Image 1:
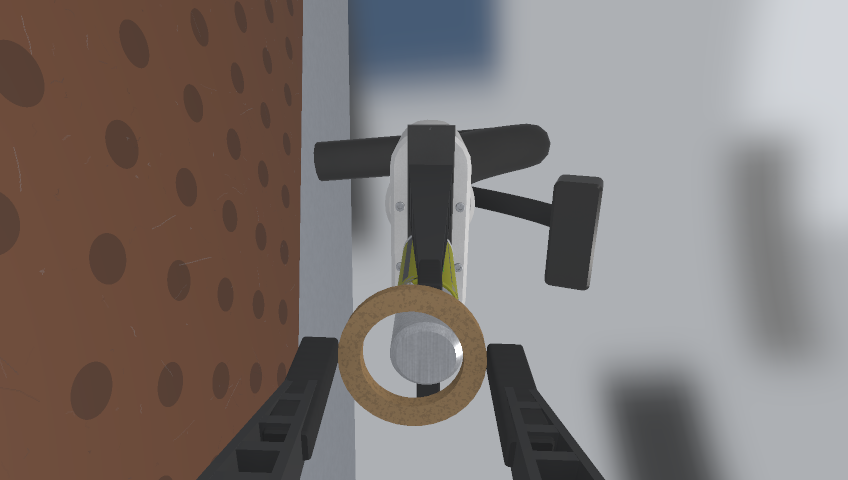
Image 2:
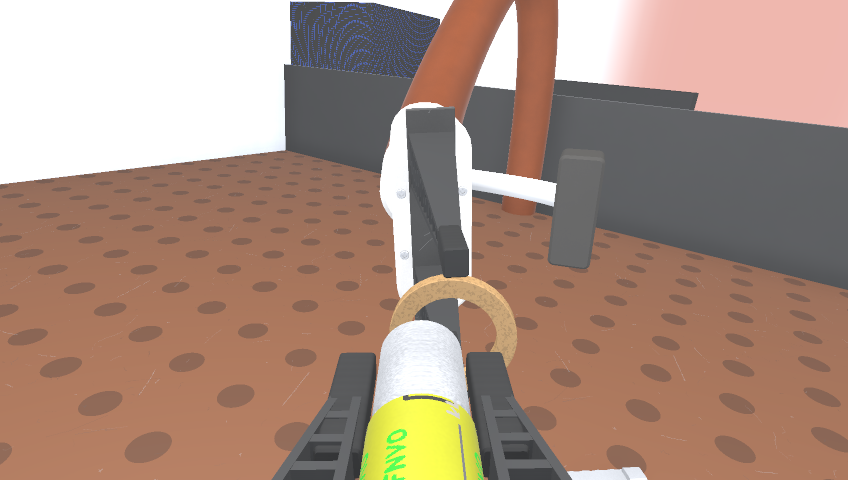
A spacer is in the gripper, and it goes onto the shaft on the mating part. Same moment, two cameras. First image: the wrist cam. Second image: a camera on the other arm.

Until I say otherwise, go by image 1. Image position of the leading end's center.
[412, 352]
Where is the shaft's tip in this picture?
[426, 357]
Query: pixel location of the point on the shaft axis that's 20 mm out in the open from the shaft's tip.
[425, 400]
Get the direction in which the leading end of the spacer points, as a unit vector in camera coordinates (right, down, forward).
[0.04, -0.23, 0.97]
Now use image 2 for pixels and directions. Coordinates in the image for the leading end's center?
[452, 338]
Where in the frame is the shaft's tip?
[421, 351]
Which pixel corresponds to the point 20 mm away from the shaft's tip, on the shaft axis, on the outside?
[421, 315]
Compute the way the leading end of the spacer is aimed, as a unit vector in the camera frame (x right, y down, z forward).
[-0.10, 0.32, -0.94]
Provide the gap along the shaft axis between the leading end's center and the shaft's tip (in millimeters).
12.2 mm
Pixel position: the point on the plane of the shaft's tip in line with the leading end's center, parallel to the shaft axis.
[455, 361]
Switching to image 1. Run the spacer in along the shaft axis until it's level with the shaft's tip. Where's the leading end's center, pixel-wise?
[414, 329]
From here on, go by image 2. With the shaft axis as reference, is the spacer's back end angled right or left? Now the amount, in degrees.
right, 6°
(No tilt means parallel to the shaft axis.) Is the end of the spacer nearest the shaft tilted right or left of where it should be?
left
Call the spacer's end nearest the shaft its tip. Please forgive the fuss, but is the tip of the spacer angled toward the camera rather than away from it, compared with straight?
Yes
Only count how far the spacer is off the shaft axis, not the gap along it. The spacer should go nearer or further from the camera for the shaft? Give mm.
Nearer, 4.2 mm.
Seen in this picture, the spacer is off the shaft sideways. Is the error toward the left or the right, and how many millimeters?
Toward the right, 9.5 mm
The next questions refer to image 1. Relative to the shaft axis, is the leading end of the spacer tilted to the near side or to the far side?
far side
